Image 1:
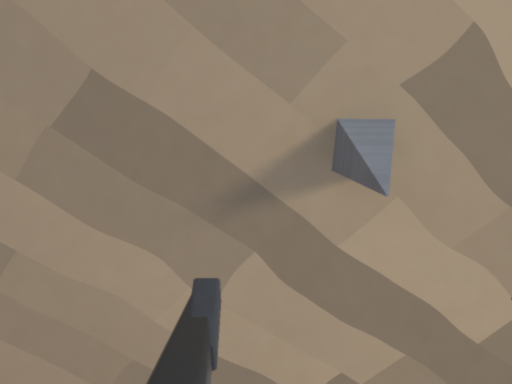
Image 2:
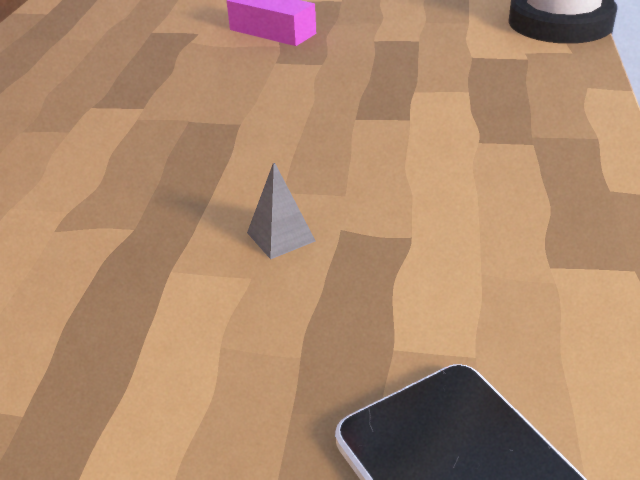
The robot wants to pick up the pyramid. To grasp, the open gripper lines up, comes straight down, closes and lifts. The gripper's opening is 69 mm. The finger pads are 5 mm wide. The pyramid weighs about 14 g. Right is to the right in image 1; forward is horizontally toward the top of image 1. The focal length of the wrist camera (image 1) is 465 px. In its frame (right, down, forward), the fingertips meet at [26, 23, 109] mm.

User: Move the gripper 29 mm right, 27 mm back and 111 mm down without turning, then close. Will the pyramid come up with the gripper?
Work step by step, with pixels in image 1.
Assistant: Open fingertips: [297, 169] and [443, 168]
Their height above the table: 28 mm
Way in: clear.
The fingers overlap it by 22 mm from their tips.
Width at the pads: 13 mm
Once gripped, the pads press on it about 15° from head-on.
Weight: about 14 g
Center of mass: [368, 156], 1 mm horizontally from the middle of where it's gripped
The pads can hold that.
Answer: Yes.

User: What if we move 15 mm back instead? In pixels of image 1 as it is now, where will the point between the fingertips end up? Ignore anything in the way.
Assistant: [360, 332]

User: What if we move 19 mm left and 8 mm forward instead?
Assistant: [288, 261]

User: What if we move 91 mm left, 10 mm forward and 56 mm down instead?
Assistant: [52, 148]

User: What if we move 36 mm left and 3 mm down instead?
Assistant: [215, 282]
